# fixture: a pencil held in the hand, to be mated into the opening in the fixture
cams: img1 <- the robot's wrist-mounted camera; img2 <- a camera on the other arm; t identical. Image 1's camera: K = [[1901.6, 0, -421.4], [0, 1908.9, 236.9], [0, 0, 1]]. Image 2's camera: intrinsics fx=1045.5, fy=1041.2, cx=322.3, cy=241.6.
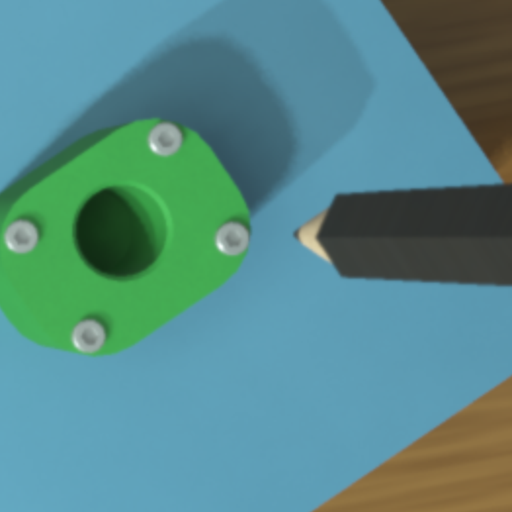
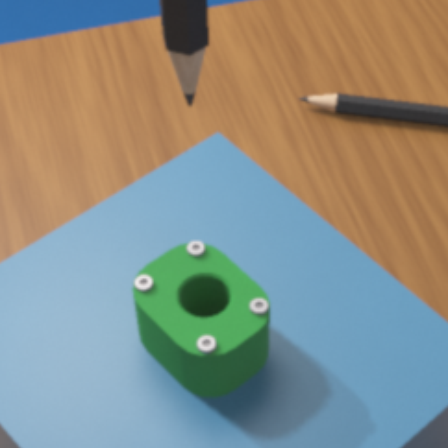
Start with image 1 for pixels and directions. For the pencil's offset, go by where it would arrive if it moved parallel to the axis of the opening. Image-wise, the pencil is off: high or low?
Low
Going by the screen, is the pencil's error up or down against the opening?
The error is down on the screen.
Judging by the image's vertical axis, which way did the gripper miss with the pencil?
Down
